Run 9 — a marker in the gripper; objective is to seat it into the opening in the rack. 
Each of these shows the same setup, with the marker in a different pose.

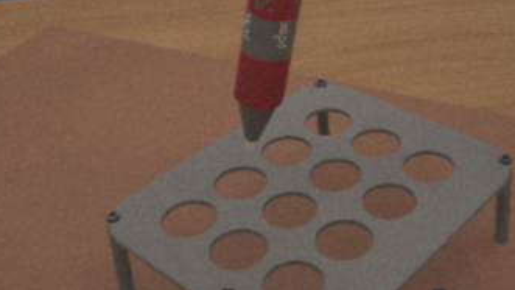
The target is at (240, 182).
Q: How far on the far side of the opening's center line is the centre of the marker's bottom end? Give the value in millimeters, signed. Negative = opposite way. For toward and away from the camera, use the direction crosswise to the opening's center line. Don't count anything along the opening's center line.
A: 3.6
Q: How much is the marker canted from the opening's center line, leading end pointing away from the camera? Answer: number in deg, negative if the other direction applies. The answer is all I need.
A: 3

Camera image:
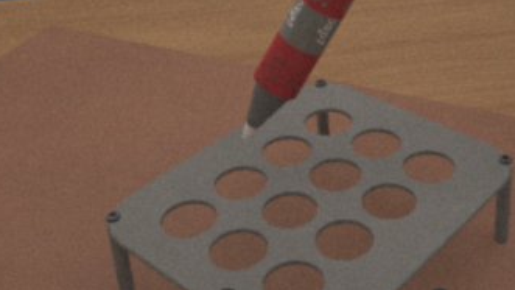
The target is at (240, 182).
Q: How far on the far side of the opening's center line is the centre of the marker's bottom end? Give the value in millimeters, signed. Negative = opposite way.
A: 10.9
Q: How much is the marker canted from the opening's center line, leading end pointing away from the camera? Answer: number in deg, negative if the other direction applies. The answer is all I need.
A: -1

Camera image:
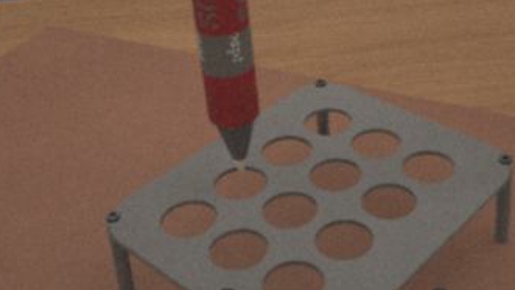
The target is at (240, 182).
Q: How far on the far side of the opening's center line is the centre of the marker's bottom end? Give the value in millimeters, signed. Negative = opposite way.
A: -2.3
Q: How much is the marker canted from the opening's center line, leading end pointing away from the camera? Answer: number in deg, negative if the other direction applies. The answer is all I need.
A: 0

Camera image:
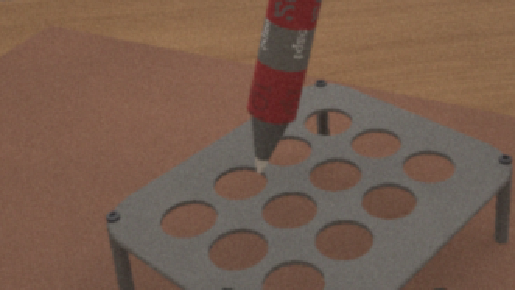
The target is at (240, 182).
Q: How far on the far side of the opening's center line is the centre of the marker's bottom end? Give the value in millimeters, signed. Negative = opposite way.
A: -1.1
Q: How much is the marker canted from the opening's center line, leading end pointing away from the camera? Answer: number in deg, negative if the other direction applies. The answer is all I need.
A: -6

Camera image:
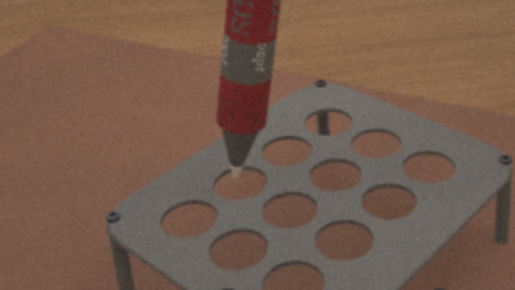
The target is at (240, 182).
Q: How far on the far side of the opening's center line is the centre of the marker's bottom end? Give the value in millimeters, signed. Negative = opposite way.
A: 1.2

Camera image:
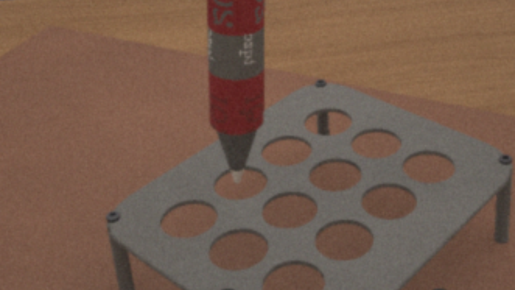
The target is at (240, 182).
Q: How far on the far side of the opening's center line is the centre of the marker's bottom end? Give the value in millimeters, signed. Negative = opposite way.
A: -15.1
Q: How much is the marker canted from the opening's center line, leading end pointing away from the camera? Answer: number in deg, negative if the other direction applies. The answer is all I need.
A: -2

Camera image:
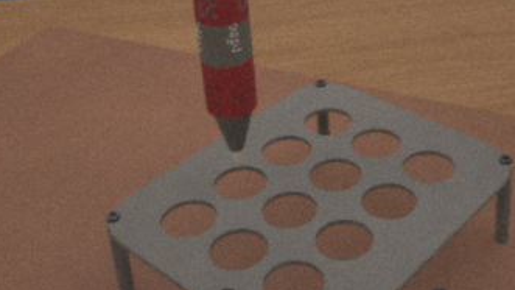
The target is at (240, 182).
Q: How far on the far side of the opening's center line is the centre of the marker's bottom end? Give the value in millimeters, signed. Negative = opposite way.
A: 0.0
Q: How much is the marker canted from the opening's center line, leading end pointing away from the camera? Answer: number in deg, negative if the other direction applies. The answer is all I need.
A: 0

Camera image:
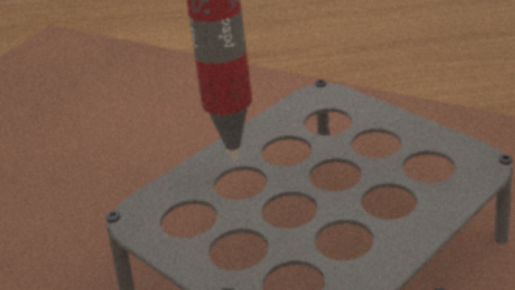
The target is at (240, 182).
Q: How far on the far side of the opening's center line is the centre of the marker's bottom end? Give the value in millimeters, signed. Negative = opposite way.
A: 2.6
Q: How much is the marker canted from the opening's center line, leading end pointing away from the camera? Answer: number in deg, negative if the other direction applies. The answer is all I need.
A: -3
